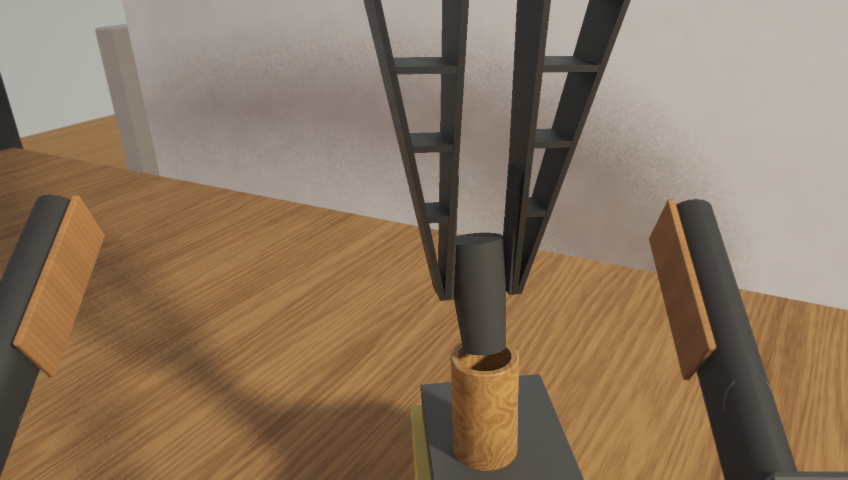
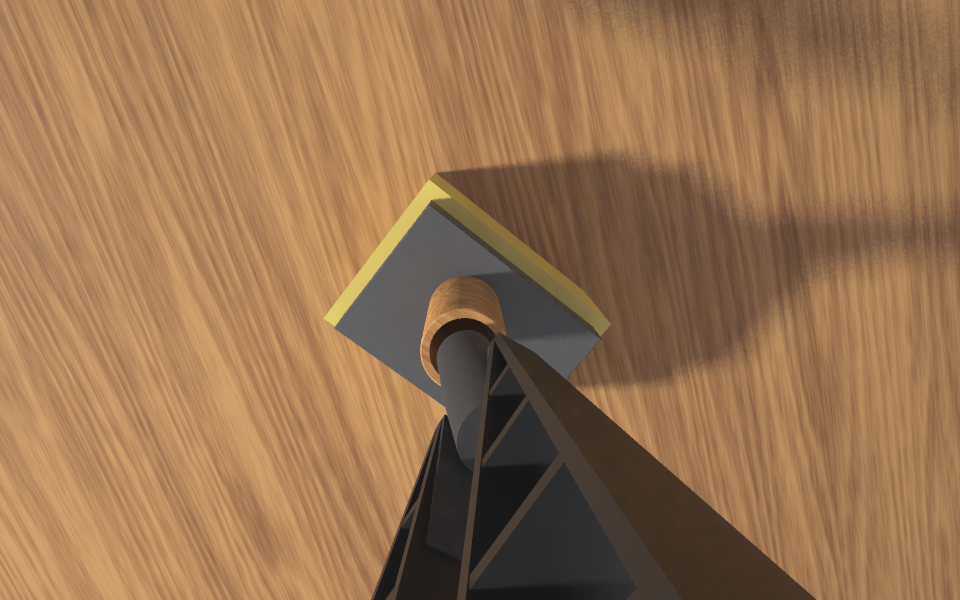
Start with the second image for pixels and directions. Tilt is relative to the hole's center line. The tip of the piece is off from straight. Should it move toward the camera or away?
away
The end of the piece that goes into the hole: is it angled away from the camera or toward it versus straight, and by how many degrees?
Toward the camera, 6°
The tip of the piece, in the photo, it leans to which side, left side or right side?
left
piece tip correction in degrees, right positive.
11
